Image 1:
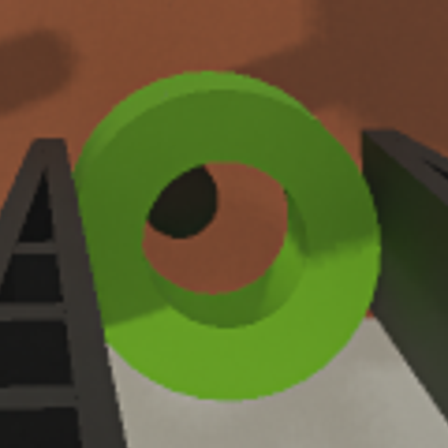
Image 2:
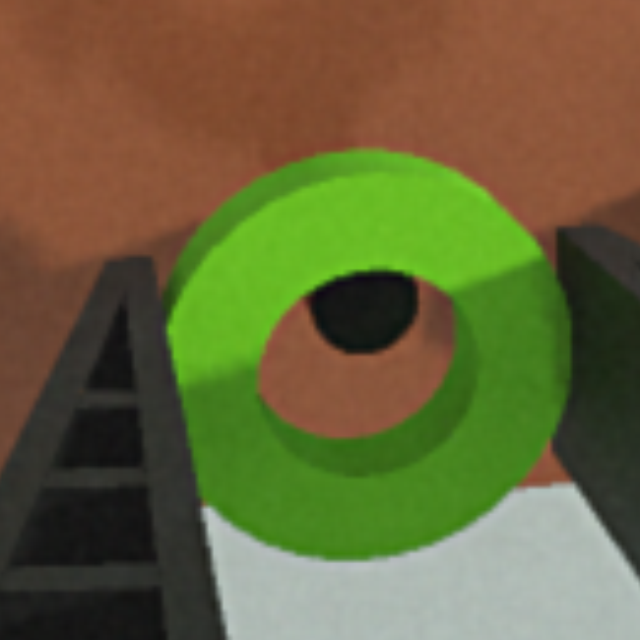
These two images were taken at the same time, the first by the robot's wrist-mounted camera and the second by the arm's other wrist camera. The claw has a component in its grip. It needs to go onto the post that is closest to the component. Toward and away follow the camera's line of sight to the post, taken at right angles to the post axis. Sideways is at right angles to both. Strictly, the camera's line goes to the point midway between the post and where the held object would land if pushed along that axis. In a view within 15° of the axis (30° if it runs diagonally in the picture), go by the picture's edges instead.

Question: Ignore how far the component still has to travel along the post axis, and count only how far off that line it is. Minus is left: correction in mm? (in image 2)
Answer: 2.1 mm
